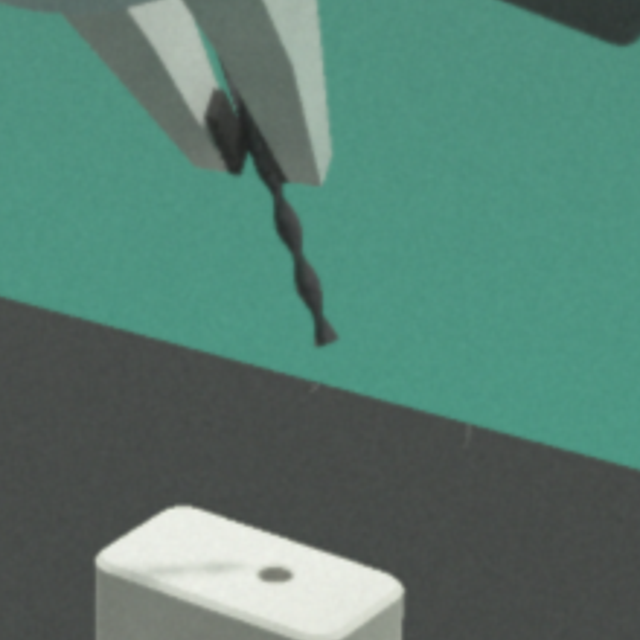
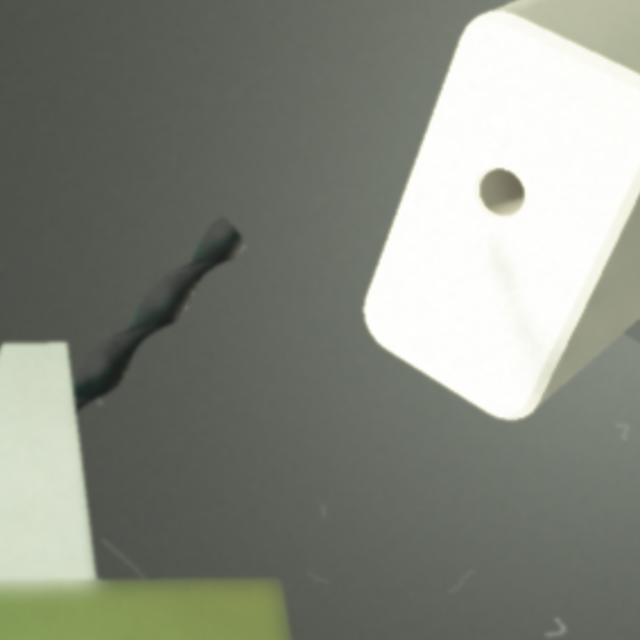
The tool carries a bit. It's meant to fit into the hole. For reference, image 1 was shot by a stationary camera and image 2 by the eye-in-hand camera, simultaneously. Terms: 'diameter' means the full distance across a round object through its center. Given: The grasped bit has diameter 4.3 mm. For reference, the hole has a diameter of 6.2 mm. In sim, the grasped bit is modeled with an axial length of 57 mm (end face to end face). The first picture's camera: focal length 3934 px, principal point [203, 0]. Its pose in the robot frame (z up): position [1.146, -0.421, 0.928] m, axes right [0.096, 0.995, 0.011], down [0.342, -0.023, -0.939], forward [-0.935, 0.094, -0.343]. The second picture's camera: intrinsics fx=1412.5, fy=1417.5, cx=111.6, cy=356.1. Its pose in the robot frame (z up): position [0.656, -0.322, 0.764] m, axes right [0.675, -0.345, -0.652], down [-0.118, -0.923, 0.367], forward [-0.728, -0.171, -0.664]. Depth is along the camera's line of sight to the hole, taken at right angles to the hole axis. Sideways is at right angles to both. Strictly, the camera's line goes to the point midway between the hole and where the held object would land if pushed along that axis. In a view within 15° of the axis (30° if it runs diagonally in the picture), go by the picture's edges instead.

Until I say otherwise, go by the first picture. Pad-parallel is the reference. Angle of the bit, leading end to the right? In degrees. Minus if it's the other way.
20
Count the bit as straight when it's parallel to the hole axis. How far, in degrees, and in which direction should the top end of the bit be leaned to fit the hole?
19° to the right
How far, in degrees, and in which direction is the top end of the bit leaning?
19° to the left
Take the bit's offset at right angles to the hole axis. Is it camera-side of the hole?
No.
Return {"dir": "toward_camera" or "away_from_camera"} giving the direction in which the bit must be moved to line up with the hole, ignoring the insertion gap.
{"dir": "toward_camera"}
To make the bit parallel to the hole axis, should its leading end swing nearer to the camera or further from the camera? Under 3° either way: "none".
further
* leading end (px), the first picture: [327, 343]
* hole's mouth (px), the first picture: [275, 573]
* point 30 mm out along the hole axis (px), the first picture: [278, 411]
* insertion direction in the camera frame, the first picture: [-0.01, 0.94, 0.34]
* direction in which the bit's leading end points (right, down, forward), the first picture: [0.31, 0.93, 0.21]
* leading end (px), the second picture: [232, 232]
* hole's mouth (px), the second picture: [500, 193]
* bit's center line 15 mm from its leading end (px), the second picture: [148, 321]
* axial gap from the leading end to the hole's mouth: 37.5 mm
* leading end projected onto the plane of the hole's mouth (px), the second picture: [410, 139]
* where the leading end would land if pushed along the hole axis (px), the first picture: [322, 544]
